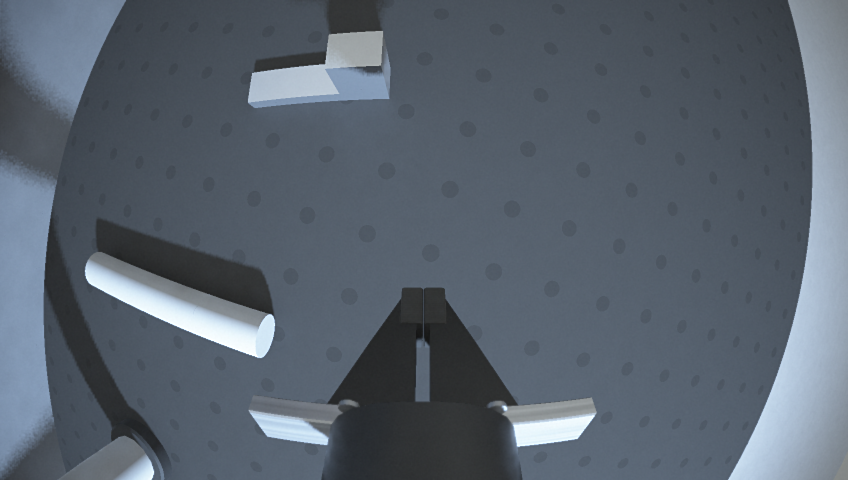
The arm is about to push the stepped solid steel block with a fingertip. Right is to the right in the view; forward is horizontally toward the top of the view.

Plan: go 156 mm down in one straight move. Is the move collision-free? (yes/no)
no
